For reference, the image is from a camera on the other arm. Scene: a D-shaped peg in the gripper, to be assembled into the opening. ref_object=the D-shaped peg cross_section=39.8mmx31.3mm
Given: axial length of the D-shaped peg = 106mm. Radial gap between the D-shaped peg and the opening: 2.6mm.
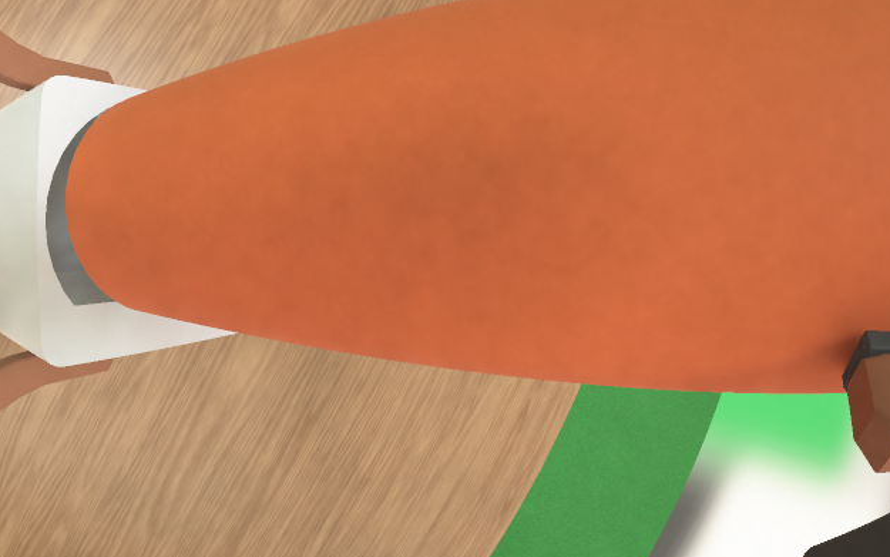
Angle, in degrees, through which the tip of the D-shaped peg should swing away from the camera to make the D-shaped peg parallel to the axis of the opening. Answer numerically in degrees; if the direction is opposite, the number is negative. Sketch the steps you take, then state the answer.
Tip at (161, 203)
50 mm back along its center line: (421, 189)
If it were straight, that would be at (420, 193)
The difference has a component of 0.7 px further from the camera
At about 3.59 px/mm, that's 0.7 / 3.59 = 0.2 mm
Its tail end leans asin(0.2 / 50) = 0° that way
=> 0
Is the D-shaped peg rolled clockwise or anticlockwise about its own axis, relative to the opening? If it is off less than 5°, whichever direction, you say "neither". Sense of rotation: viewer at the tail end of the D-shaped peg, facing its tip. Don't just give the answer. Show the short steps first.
Across its tip, its midline runs from (125, 134) to (196, 266)
Matched to the opening, that would run from (162, 125) to (162, 282)
So it's rolled about 34° anticlockwise
=> Anticlockwise
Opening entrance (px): (158, 221)
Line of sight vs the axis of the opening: 35°
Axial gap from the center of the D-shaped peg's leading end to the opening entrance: 1.1 mm
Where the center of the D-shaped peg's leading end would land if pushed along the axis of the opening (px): (158, 203)
